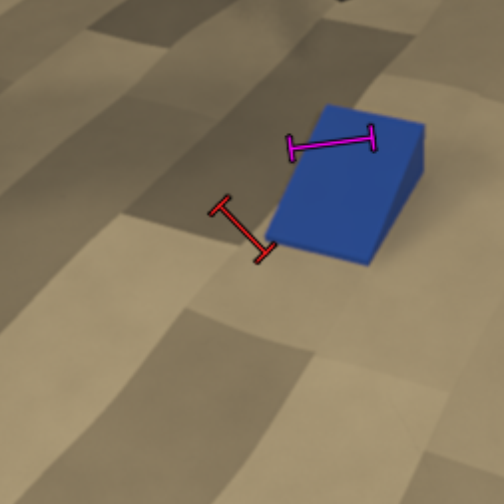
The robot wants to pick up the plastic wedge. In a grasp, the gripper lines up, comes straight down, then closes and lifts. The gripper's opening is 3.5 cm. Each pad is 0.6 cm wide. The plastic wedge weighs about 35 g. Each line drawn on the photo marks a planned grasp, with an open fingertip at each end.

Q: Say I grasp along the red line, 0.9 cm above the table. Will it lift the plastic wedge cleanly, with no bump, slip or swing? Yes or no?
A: No
